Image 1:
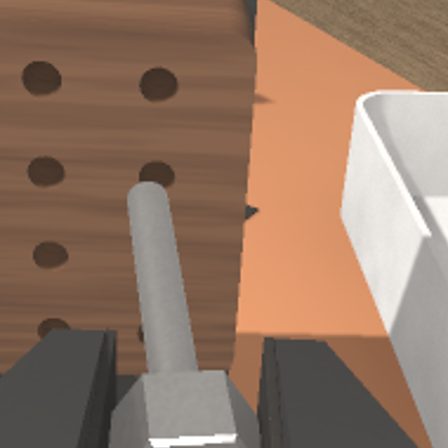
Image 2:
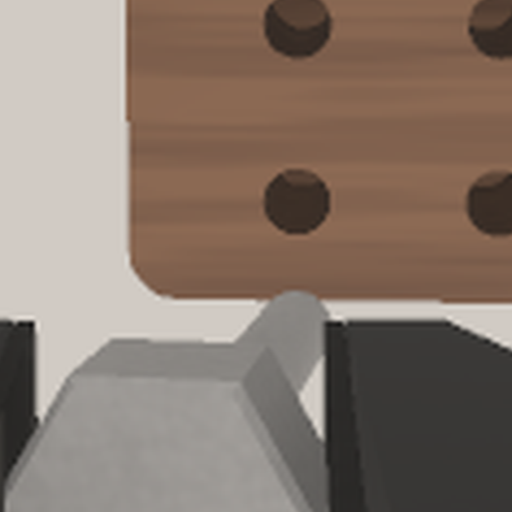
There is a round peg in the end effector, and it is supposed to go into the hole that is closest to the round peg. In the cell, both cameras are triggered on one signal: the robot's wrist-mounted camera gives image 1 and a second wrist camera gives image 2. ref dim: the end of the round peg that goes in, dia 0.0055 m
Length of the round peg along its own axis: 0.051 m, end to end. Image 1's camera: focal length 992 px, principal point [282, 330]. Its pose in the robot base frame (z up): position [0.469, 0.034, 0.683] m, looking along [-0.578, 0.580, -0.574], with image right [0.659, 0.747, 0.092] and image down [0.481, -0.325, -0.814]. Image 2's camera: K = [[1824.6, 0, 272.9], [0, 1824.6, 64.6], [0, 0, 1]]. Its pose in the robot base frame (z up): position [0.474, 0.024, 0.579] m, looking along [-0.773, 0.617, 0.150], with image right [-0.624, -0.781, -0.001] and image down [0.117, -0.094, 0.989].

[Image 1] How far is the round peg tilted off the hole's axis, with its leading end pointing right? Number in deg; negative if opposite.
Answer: -6

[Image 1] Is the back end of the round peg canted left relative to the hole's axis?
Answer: No

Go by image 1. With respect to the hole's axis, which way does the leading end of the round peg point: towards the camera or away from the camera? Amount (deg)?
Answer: 6° towards

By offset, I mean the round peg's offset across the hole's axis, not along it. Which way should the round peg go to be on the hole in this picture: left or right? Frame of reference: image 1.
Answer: right
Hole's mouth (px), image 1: [158, 85]
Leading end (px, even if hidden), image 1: [147, 196]
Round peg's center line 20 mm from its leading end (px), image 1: [160, 289]
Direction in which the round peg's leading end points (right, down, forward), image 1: [-0.18, -0.66, 0.73]
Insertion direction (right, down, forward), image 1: [-0.09, -0.58, 0.81]
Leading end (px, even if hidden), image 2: [297, 326]
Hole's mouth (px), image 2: [296, 201]
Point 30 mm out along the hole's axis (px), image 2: [286, 286]
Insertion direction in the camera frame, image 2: [0.04, -0.15, 0.99]
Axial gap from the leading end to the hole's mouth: 4.02 cm
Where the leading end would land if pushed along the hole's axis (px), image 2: [308, 204]
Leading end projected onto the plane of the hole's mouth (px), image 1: [152, 84]

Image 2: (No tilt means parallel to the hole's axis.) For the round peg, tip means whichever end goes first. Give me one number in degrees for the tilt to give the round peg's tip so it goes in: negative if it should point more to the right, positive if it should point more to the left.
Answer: +6°
